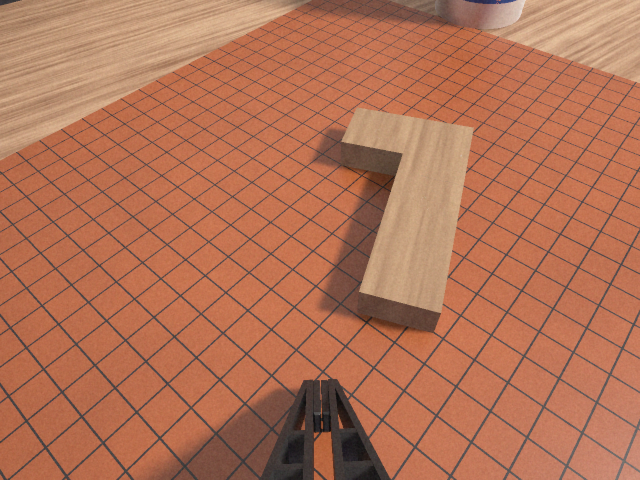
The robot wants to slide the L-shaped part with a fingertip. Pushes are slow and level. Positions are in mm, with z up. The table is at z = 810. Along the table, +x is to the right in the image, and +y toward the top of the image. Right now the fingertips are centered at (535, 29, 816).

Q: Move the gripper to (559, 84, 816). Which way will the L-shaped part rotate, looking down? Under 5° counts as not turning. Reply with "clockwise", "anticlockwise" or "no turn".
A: no turn
